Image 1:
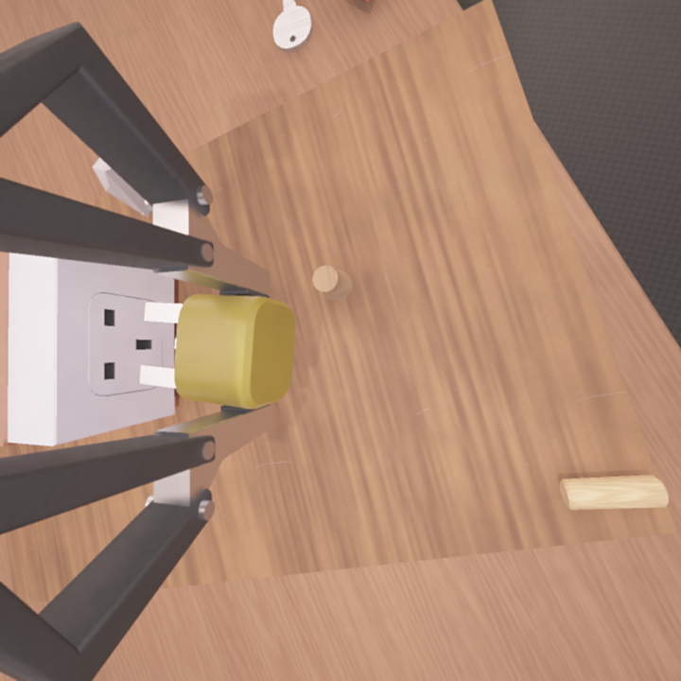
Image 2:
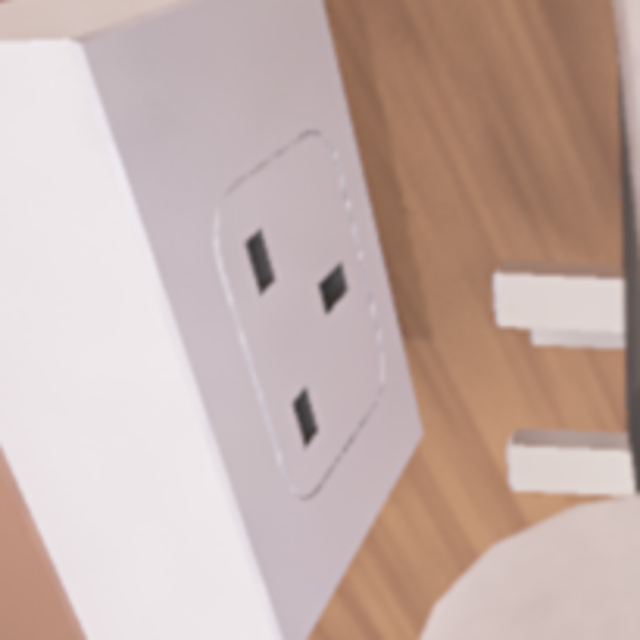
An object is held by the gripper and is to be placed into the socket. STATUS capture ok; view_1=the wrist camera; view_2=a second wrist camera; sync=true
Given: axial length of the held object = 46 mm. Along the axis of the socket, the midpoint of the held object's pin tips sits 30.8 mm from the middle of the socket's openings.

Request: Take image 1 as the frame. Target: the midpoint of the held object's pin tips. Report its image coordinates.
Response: [167, 343]

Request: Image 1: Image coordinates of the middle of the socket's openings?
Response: [129, 344]

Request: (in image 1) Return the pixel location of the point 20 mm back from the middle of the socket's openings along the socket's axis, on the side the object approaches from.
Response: [167, 343]

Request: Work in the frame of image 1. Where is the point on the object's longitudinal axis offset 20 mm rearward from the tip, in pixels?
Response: [211, 347]

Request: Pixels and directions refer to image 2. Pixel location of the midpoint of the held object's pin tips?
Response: [522, 342]

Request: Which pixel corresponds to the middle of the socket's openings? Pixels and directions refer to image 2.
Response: [313, 310]

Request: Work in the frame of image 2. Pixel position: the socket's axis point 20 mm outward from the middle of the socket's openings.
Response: [461, 305]

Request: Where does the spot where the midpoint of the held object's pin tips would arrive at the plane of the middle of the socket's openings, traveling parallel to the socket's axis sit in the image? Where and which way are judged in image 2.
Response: [277, 351]

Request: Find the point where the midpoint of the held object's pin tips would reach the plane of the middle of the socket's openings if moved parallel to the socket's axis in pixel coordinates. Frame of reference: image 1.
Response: [104, 344]

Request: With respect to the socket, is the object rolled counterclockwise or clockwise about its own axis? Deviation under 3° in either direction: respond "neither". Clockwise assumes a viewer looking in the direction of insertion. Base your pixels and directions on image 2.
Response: neither

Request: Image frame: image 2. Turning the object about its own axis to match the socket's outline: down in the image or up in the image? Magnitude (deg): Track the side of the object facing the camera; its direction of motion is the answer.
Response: 0.0°

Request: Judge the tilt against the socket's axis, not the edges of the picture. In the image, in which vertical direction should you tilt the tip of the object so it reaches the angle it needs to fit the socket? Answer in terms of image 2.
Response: Down

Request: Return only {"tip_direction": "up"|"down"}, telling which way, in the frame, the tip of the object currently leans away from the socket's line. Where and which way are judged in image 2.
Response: {"tip_direction": "up"}

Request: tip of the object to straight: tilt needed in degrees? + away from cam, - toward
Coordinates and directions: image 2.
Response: +2.0°

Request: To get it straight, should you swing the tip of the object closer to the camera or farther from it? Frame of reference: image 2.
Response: farther

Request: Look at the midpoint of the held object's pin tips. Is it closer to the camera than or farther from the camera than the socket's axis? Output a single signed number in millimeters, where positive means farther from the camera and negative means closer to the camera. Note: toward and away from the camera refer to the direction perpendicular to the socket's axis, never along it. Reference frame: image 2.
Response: -10.4

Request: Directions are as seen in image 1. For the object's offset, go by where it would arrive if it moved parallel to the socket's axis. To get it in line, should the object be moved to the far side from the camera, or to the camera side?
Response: To the far side from the camera, 11.6 mm.

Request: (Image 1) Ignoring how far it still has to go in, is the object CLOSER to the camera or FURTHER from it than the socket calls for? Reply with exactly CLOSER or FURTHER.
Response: CLOSER

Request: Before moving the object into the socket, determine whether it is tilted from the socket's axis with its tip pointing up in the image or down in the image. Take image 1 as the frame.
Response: up

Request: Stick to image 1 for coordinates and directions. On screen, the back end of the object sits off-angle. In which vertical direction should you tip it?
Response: Up
